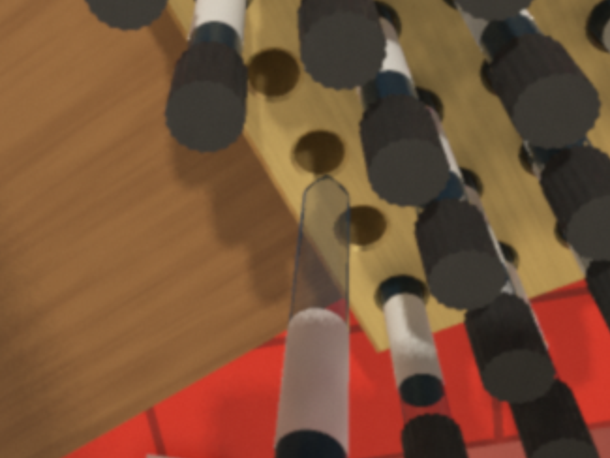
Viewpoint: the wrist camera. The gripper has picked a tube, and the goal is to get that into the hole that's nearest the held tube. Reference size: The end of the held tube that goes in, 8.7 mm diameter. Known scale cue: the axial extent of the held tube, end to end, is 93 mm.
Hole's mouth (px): [319, 154]
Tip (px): [327, 179]
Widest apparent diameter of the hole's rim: 51 px
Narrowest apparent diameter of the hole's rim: 44 px
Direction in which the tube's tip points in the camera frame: [0.17, -0.40, 0.90]
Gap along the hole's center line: 10 mm
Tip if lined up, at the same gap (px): [322, 180]
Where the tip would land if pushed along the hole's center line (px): [324, 153]
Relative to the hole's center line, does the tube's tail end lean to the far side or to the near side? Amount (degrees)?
3 degrees to the near side
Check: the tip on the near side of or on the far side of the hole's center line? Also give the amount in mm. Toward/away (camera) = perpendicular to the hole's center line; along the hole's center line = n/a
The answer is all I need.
0 mm
